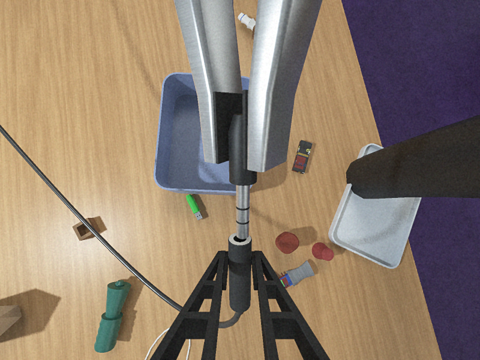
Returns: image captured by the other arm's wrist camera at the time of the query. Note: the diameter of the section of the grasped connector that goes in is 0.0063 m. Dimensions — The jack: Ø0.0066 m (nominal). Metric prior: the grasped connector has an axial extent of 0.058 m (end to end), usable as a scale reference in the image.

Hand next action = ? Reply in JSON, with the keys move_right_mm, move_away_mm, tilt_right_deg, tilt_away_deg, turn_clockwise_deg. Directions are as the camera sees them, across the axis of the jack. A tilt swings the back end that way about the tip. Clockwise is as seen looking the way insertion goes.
{"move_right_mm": -1.3, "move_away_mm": 1.0, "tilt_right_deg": 0, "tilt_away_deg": 3, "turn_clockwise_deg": 0}
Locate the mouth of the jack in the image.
(240, 238)
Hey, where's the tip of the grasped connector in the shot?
(242, 236)
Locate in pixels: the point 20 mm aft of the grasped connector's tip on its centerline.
(242, 200)
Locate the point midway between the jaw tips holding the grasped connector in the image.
(245, 161)
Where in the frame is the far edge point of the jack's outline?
(240, 234)
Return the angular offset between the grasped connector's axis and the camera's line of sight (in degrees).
53.6
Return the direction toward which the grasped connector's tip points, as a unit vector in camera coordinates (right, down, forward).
[0.00, 0.93, 0.37]
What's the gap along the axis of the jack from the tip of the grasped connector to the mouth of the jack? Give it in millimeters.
1.8 mm
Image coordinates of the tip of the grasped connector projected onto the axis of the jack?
(240, 235)
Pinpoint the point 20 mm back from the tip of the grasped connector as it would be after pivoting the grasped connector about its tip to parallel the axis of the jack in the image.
(242, 199)
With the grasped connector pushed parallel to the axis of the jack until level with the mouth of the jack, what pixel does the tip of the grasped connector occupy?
(242, 239)
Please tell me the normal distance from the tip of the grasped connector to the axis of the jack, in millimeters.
1.6
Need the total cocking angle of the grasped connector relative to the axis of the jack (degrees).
3.2
